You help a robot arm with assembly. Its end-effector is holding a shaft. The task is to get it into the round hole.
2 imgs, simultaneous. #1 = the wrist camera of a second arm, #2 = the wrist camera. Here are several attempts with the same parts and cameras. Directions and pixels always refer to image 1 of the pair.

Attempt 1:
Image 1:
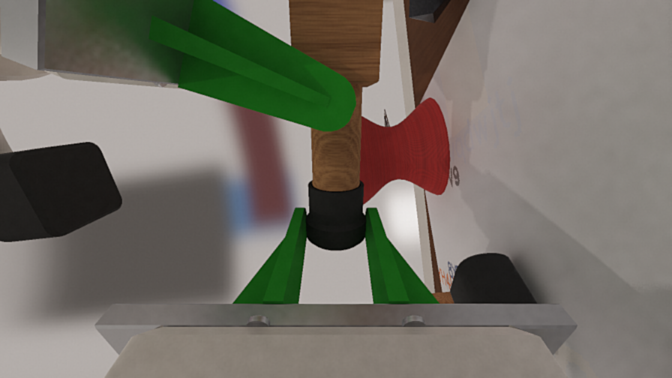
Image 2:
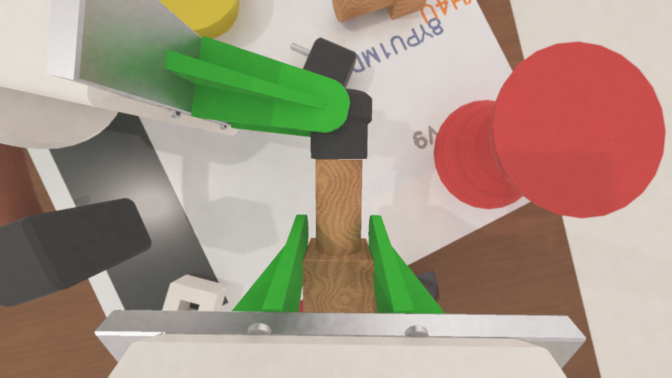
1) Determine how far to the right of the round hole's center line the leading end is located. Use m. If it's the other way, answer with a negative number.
0.0000
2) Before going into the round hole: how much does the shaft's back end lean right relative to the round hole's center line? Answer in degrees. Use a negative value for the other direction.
0
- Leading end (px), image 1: (336, 183)
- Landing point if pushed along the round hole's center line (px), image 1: (336, 183)

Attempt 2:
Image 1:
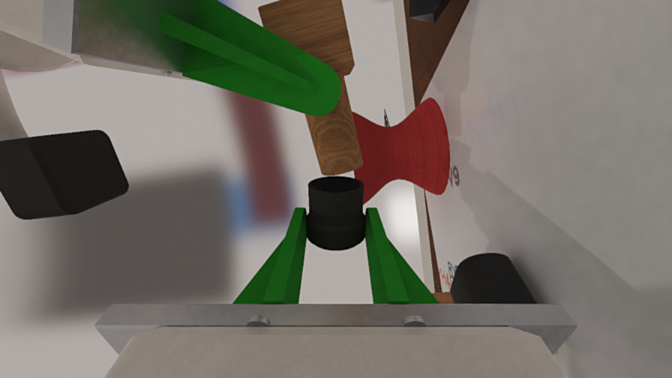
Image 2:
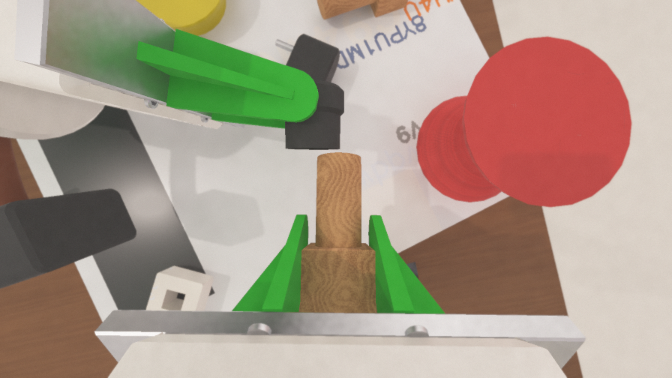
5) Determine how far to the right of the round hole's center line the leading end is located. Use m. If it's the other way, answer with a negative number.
0.0025
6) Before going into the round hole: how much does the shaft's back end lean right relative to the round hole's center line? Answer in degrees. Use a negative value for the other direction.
-14
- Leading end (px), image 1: (342, 167)
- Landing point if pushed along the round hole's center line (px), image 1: (342, 176)

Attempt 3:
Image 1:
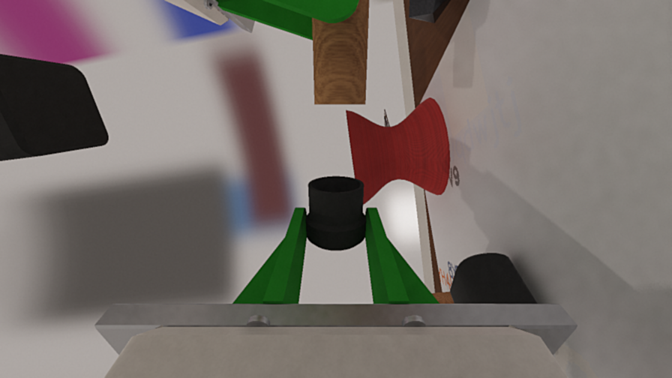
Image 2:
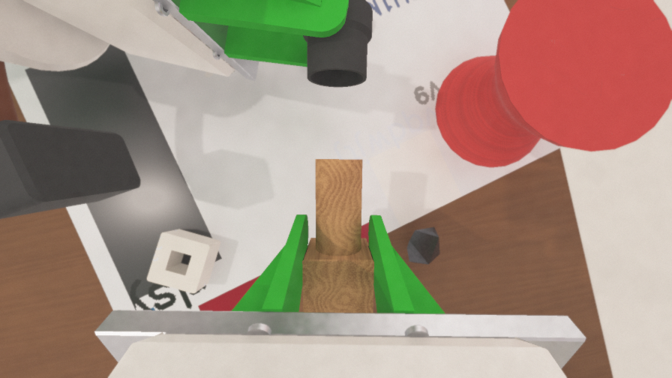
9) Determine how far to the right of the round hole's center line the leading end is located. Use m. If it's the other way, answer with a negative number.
0.0014
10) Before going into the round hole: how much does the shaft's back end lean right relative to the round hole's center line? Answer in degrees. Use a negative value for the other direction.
0
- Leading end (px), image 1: (339, 104)
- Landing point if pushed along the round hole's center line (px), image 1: (339, 182)

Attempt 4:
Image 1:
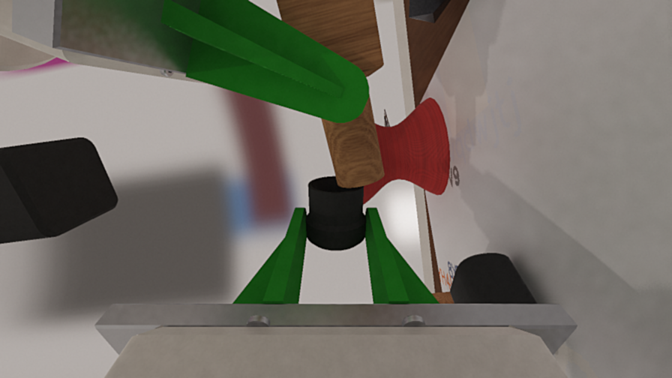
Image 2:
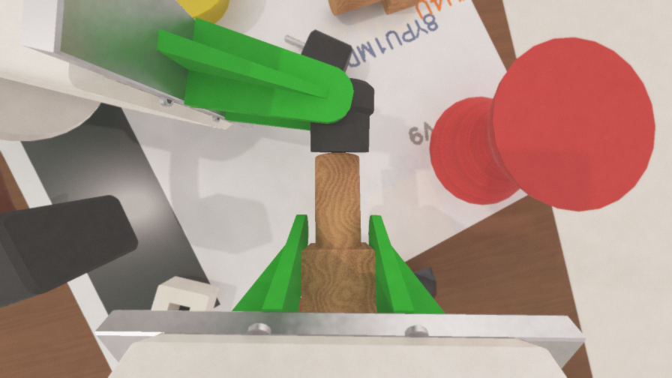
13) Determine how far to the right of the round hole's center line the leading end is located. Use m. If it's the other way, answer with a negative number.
0.0098
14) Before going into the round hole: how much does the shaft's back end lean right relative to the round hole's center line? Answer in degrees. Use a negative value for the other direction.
-14
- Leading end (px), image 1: (360, 178)
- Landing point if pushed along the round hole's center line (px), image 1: (360, 184)
